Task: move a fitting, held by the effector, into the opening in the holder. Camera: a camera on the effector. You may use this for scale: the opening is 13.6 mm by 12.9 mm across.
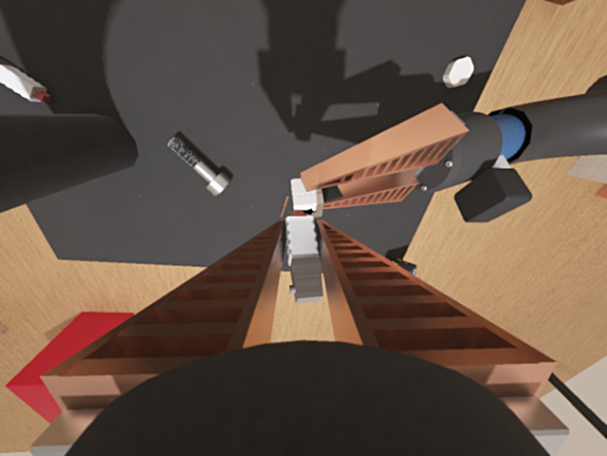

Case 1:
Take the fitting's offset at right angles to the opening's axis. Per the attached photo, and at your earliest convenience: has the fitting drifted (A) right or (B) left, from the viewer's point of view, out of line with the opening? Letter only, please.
B
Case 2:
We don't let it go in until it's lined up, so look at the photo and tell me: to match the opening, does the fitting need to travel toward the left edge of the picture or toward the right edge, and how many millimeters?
Toward the right edge, 8.8 mm
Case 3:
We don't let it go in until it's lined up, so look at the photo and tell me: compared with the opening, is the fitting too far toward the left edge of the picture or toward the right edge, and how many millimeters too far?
Toward the left edge, 8.8 mm
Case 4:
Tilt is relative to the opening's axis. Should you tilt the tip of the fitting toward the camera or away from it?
toward
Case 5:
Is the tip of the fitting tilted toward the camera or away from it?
away
